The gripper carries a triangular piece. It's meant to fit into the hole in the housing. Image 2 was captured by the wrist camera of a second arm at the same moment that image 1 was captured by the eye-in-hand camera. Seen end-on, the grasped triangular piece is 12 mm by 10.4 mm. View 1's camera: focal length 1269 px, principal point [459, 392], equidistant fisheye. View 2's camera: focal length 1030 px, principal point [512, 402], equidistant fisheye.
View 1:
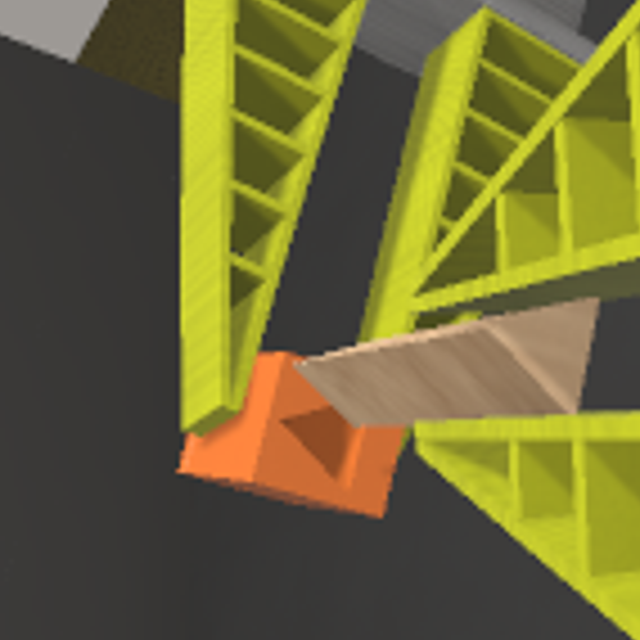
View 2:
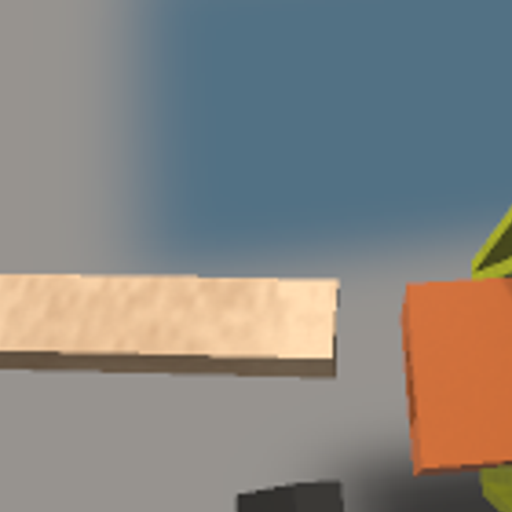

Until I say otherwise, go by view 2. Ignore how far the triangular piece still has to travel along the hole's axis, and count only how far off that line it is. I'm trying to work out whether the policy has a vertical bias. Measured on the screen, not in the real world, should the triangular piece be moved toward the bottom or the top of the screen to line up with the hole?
Bottom

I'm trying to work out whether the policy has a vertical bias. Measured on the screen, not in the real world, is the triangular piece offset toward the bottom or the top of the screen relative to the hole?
Top

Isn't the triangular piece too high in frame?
Yes

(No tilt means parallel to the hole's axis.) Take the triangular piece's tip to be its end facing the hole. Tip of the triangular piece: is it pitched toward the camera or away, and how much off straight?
Toward, 2°

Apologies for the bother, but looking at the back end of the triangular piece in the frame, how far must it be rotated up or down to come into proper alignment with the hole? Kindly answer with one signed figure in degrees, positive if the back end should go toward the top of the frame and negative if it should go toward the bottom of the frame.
-6°

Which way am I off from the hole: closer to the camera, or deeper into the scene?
Closer to the camera.

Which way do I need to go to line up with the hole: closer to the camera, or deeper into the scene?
Deeper into the scene.
